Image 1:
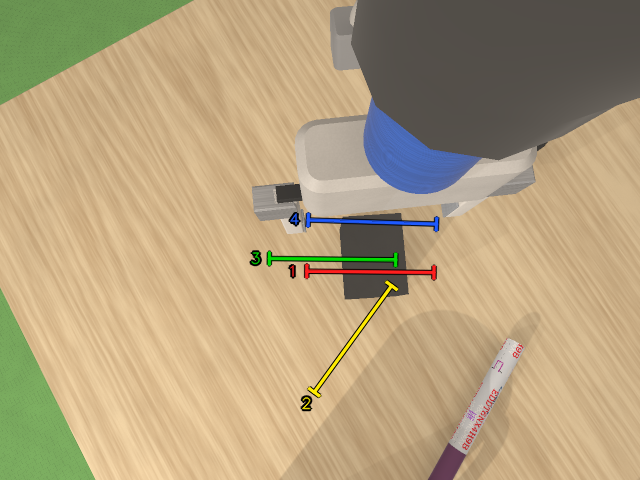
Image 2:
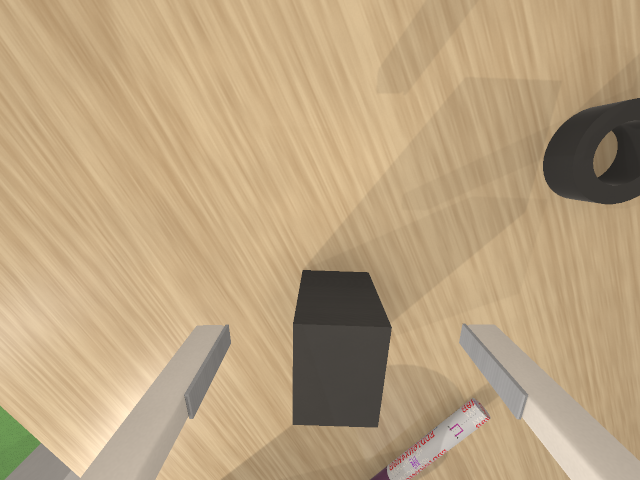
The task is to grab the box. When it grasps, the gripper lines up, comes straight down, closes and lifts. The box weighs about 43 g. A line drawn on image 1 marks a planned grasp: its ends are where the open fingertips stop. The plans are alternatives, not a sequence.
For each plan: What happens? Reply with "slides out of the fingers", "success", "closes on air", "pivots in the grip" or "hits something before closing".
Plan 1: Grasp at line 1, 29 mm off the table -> success
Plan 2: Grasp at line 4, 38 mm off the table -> success
